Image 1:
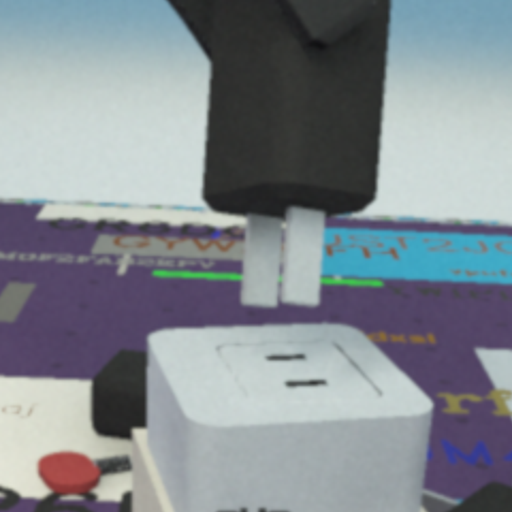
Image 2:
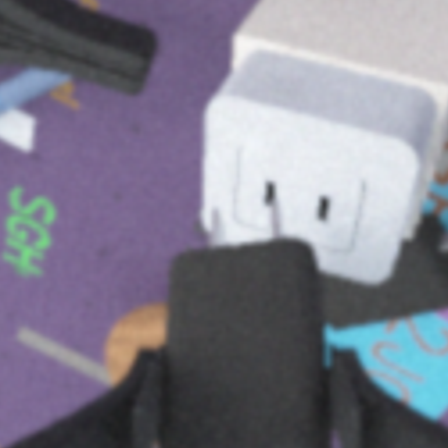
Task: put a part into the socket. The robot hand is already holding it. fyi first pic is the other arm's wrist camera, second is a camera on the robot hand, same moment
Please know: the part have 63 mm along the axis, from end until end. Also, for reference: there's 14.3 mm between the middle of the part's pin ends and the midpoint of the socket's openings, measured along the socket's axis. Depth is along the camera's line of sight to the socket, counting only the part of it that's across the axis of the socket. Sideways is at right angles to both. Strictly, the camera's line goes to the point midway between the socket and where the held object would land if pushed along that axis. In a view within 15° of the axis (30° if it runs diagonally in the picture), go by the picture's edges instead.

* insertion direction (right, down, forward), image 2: [0.34, -0.66, 0.67]
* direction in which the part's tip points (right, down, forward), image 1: [-0.07, 1.00, 0.05]
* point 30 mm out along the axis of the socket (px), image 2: [252, 289]
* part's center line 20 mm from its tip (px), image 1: [287, 182]

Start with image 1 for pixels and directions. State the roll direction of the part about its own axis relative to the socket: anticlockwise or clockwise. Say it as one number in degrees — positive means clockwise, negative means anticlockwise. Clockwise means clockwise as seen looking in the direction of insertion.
-15

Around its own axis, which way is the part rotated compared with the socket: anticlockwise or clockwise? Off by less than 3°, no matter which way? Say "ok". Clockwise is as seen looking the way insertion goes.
anticlockwise
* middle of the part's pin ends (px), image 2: [247, 211]

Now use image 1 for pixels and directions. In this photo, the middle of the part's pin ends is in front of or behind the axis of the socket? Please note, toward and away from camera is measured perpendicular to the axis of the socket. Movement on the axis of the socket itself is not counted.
in front

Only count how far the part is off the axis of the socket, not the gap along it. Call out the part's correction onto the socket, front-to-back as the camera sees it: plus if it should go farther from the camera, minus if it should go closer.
+8.5 mm
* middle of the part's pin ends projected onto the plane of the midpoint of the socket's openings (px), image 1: [273, 386]
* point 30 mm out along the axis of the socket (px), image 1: [307, 200]
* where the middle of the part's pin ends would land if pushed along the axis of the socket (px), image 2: [269, 172]

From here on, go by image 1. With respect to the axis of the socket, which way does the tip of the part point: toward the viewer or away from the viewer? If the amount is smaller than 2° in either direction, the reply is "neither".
toward

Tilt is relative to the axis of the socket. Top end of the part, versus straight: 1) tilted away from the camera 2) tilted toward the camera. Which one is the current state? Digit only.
1

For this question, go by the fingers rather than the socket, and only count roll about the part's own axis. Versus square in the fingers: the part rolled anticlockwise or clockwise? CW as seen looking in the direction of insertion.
anticlockwise
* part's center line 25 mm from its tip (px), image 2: [247, 306]
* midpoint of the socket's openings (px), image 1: [295, 370]
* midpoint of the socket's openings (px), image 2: [296, 201]

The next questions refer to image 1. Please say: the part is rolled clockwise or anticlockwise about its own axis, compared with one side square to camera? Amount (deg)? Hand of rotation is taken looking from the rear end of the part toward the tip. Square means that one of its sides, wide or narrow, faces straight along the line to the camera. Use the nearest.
31° anticlockwise
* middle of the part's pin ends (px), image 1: [278, 305]
